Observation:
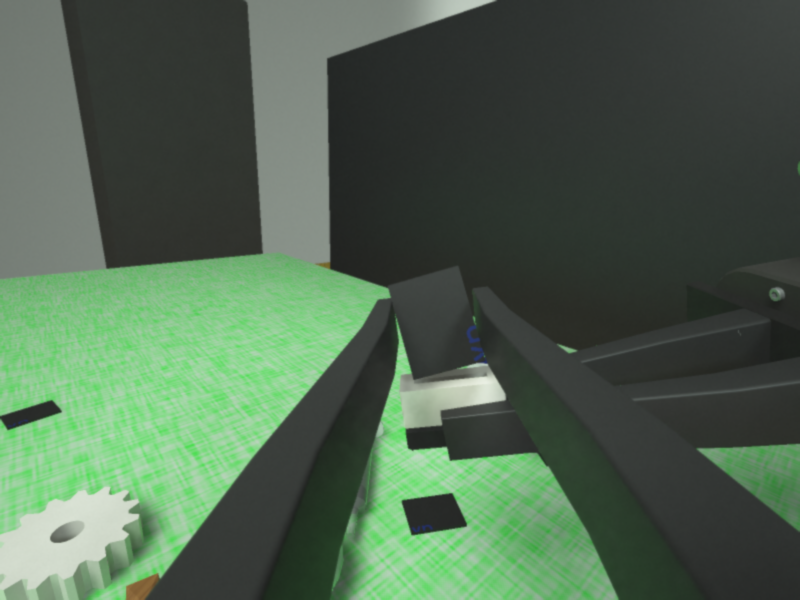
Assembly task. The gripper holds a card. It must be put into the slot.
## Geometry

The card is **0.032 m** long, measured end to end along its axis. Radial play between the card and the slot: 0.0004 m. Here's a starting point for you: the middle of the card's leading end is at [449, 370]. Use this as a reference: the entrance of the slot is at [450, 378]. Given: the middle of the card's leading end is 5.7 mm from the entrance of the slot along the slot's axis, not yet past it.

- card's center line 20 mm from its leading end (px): [432, 310]
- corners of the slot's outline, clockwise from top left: [414, 379], [486, 372], [487, 376], [413, 383]
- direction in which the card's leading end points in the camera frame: [0.27, 0.96, -0.06]
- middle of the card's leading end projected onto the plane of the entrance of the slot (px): [451, 386]
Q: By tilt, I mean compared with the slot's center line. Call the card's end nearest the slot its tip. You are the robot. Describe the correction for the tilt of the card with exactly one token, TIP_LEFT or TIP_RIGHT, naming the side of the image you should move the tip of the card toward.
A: TIP_LEFT
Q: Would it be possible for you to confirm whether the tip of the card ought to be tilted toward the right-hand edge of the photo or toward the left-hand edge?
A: It ought to be tilted toward the left-hand edge.
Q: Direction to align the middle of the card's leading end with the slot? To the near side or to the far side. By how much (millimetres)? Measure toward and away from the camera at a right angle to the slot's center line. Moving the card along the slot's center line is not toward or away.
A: 6 mm to the far side
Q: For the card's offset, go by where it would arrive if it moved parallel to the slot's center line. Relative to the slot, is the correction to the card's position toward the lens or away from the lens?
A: Away from the lens
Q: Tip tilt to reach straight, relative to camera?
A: 19° away from the camera.
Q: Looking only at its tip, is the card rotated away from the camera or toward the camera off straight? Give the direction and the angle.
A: Toward the camera, 19°
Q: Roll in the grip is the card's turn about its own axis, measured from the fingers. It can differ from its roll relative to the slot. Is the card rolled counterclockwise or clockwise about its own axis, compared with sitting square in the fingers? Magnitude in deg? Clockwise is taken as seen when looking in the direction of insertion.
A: 2° clockwise
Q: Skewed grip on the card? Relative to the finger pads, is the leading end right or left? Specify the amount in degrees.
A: 9° right
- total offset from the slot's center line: 6 mm
